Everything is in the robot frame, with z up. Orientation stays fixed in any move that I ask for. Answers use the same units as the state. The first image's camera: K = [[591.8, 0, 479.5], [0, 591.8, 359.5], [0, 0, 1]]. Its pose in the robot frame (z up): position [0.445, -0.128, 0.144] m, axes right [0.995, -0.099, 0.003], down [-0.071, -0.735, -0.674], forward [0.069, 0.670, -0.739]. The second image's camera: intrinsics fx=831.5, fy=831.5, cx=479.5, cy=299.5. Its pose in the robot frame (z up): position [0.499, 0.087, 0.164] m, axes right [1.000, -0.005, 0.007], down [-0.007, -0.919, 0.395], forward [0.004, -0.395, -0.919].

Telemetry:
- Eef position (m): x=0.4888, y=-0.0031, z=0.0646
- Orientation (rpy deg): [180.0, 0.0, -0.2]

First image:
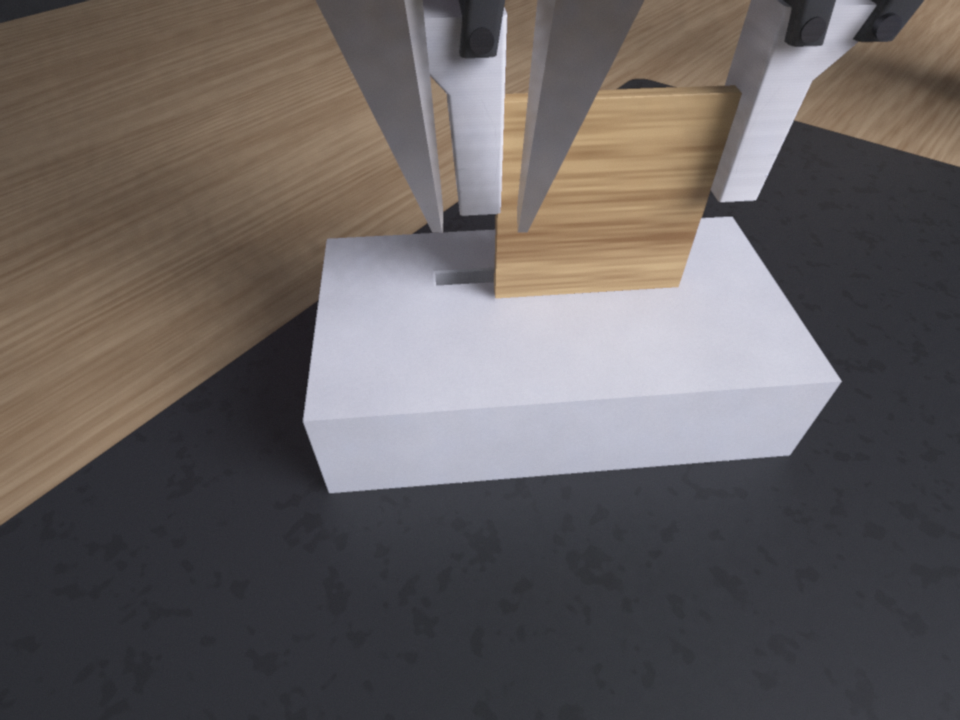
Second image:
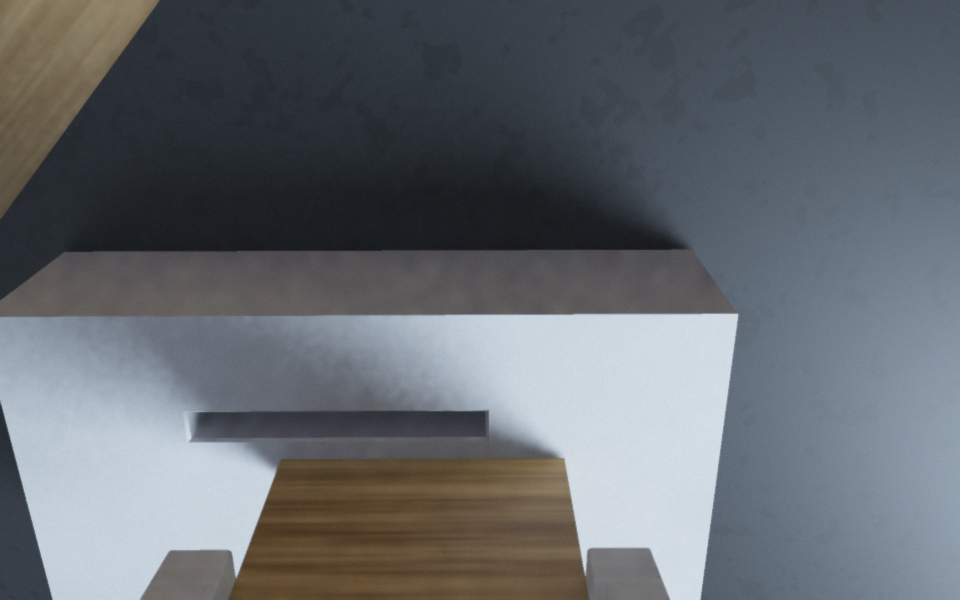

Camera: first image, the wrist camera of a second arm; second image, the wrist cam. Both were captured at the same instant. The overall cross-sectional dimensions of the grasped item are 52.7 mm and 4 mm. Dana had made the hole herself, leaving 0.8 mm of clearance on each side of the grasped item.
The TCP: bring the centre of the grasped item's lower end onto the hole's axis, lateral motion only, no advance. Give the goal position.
x=0.4734, y=0.0058, z=0.0646
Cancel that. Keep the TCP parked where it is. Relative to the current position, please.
x=0.0000, y=0.0000, z=0.0000
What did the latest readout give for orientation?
[180.0, 0.0, -0.2]
